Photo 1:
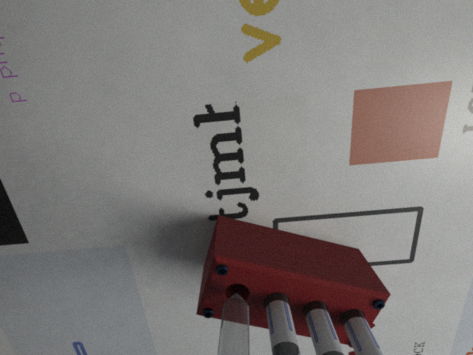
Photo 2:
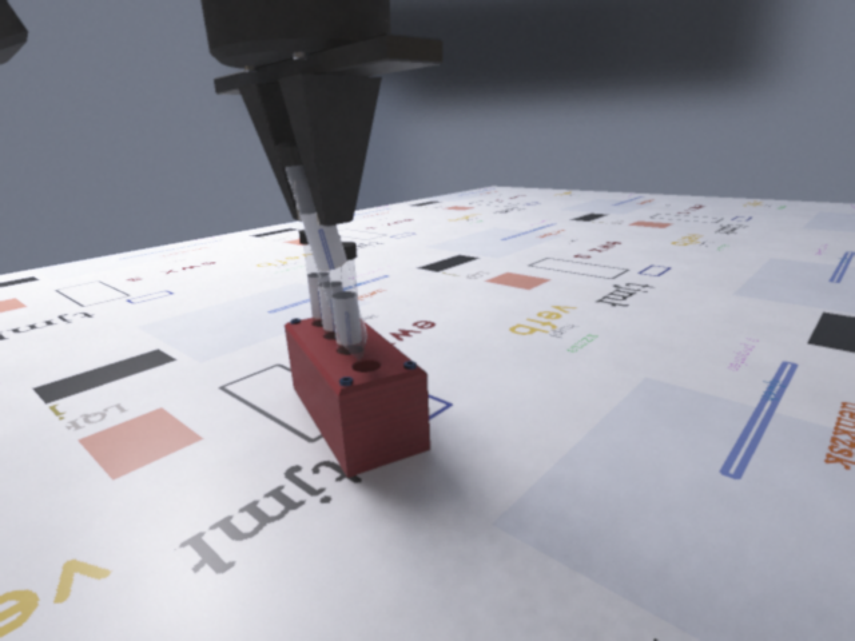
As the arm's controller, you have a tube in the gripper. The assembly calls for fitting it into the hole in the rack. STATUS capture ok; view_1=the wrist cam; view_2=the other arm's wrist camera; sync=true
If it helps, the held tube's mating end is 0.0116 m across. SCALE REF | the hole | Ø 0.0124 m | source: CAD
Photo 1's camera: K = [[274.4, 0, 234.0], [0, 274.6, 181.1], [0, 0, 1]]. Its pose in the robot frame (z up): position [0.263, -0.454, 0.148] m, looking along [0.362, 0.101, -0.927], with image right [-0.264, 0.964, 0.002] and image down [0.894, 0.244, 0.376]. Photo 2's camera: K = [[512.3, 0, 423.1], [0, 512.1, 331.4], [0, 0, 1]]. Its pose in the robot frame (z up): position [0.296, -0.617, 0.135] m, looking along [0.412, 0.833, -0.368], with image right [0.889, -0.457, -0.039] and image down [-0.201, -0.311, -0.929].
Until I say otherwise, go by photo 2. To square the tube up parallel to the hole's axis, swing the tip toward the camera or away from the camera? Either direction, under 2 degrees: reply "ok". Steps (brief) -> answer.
If it were straight, the tube would be seen about 66° from end-on
It's seen about 58° from end-on
Its back end leans 66 - 58 = 8° toward the camera, so its tip points away from the camera
Answer: Toward
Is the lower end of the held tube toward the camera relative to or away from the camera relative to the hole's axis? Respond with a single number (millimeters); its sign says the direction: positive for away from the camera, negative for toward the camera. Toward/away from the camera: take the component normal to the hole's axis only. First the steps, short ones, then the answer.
Photo 2: tip at x=359, y=357, hole at x=366, y=365
Photo 1: tip at x=236, y=296, hole at x=237, y=293
Let g be the gap along the axis, d the offset away from photo 2's camera, and s the offset to the right in photo 2
s ≈ -2.7 mm
In photo 2 it looks 3.6 mm out along the axis: 0.91 g + 0.42 d = 3.6
In photo 1 it looks -0.3 mm across the axis (right is positive): 0.82 d - 0.57 s = -0.3
Solving: g = 5.0 mm, d = -2.2 mm
Answer: -2.2
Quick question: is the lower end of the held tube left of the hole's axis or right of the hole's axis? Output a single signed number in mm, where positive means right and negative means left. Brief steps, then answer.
Tip at x=359, y=357, hole at x=366, y=365
Gap along the axis ≈ 5.0 mm
Pushed straight in, it lands at x=360, y=368
Its miss has a component of 6.4 px left
Scale that way ≈ 2.34 px/mm
Offset = 6.4 / 2.34 = 2.7 mm
Answer: -2.7
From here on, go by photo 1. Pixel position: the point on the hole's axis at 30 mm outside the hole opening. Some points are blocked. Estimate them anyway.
x=237, y=350
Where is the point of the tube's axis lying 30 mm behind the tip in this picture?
x=234, y=342
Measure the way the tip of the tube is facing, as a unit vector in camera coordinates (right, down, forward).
[0.03, -0.16, 0.99]
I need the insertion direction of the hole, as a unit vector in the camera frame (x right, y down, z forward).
[0.00, -0.38, 0.93]
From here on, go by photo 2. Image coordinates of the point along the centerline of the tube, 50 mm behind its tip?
x=327, y=249
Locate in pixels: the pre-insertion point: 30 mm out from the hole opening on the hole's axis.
x=360, y=299
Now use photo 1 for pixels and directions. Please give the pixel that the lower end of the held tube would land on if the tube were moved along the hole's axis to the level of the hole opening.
x=236, y=288
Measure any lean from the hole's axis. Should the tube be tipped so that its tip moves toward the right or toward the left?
Its tip should move toward the left.
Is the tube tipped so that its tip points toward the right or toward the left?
Its tip points toward the right.
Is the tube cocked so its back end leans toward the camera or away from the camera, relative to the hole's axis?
Toward
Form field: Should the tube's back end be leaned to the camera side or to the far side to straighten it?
The back end should be leaned 13° to the far side.
